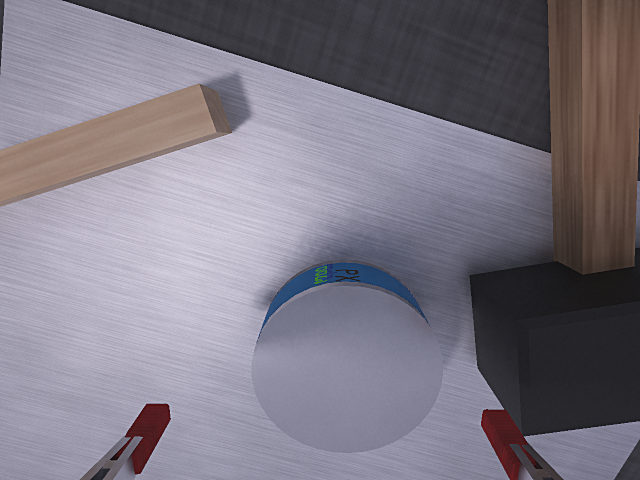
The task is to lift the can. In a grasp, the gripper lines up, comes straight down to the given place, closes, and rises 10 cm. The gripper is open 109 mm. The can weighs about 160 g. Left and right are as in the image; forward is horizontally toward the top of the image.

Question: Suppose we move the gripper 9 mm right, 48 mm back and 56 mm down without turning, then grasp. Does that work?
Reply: No

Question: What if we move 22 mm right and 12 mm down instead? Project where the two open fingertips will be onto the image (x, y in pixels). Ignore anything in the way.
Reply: (239, 391) and (526, 396)

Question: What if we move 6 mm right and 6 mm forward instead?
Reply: (184, 395) and (498, 400)

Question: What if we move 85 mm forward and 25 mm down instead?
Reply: (174, 162) and (480, 164)

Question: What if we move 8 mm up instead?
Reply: (161, 427) and (490, 434)
